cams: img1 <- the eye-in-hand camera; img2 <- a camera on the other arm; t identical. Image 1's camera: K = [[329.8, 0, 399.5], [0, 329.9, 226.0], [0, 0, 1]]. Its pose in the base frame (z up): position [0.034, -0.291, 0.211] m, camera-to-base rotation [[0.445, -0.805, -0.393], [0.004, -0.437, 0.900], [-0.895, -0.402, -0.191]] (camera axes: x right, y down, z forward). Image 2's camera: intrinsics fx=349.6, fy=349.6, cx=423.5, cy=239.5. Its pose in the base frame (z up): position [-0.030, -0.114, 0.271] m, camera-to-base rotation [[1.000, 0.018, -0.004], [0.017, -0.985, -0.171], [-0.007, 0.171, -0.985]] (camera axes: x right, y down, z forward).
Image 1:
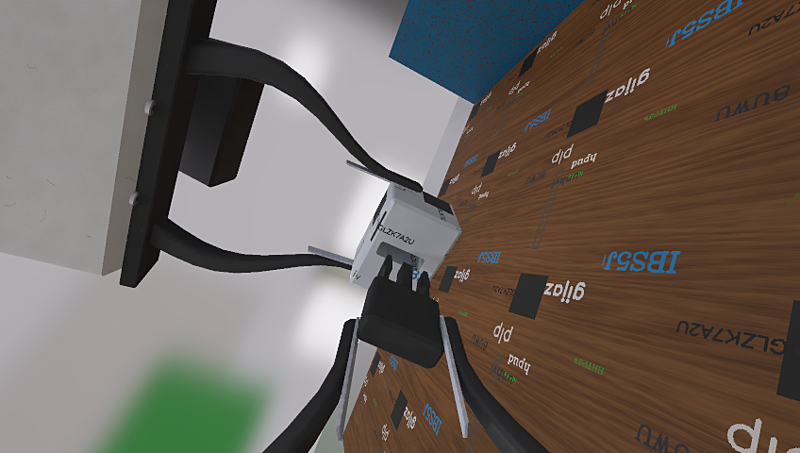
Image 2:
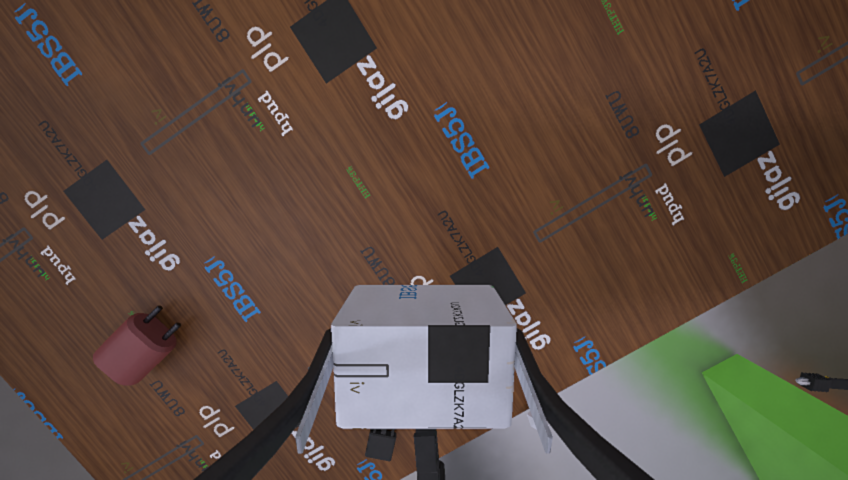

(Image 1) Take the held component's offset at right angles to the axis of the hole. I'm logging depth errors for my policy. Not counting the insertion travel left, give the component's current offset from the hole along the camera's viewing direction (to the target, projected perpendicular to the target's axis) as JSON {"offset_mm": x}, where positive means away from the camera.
{"offset_mm": 1.0}
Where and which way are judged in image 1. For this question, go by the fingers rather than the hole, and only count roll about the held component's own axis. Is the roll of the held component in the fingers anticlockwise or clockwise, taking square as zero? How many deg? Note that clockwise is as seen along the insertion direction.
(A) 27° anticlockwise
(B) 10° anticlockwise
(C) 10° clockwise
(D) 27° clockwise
D
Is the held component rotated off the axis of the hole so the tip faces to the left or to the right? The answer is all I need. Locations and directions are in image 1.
right
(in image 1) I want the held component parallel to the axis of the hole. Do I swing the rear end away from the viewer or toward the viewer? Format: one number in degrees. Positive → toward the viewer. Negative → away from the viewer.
-7
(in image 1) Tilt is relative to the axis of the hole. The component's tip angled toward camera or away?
away
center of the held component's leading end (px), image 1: (404, 269)
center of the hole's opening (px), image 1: (400, 256)
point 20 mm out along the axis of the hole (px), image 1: (401, 285)
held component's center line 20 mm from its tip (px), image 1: (403, 295)
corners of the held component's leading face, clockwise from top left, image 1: (387, 253), (428, 272), (421, 284), (381, 265)
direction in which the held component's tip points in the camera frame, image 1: [0.04, -0.31, 0.95]
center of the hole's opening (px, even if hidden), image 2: (424, 397)
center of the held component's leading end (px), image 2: (424, 417)
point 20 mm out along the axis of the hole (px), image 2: (424, 458)
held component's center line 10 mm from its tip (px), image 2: (427, 449)
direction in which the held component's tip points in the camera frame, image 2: [-0.09, -0.99, -0.08]
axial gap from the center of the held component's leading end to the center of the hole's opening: 8.0 mm
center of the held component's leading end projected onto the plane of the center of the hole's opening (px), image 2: (424, 393)
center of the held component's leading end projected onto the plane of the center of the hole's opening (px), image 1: (404, 258)
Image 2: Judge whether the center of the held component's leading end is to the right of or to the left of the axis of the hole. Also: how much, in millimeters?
0.1 mm left
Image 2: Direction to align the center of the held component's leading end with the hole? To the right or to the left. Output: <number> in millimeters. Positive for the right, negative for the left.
0.1
